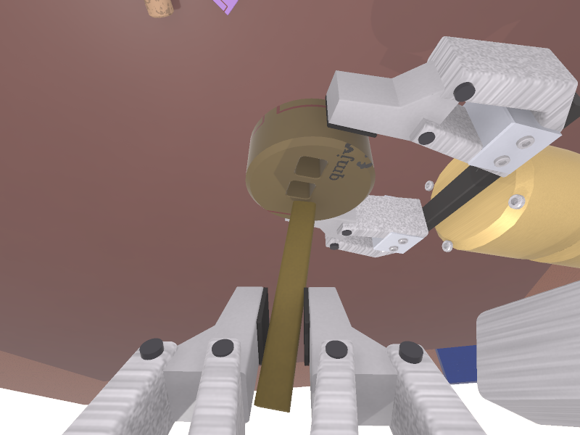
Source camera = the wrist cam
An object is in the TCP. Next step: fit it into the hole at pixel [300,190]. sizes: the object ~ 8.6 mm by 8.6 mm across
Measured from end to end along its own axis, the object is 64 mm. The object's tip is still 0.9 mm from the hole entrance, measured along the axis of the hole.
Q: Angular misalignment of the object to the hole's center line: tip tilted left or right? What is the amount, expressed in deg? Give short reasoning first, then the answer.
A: Tip at (304, 208)
50 mm back along its center line: (281, 350)
If it were straight, that would be at (306, 354)
The difference has a component of 24.5 px left
At about 3.58 px/mm, that's 24.5 / 3.58 = 6.8 mm
Its tail end leans asin(6.8 / 50) = 8° that way, so its tip points right
Final answer: 8 degrees right
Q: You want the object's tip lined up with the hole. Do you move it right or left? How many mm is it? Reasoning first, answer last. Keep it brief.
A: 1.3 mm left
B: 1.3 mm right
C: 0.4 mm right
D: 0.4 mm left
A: Tip at (304, 208), hole at (300, 190)
Gap along the axis ≈ 0.9 mm
Pushed straight in, it lands at (304, 206)
Its miss has a component of 3.7 px right
Scale that way ≈ 2.76 px/mm
Offset = 3.7 / 2.76 = 1.3 mm
Final answer: A
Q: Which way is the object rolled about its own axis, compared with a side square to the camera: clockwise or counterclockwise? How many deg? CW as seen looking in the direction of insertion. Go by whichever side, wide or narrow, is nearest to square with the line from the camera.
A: 6 degrees counterclockwise
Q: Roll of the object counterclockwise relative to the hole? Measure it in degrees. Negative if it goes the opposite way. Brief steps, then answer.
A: Across its tip, its midline runs from (293, 207) to (315, 209)
Matched to the hole, that would run from (293, 205) to (315, 211)
So it's rolled about 17° counterclockwise
Final answer: 17
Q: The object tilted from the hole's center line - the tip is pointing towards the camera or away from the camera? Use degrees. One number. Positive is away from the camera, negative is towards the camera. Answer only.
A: 4
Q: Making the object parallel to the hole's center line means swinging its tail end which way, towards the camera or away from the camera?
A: Away
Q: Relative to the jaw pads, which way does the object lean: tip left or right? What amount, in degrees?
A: 8 degrees right
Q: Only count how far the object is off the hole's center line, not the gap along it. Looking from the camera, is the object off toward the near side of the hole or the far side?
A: Far side
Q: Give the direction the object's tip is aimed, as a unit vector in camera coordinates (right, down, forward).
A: [0.15, -0.80, 0.58]
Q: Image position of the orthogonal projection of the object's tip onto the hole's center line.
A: (300, 192)
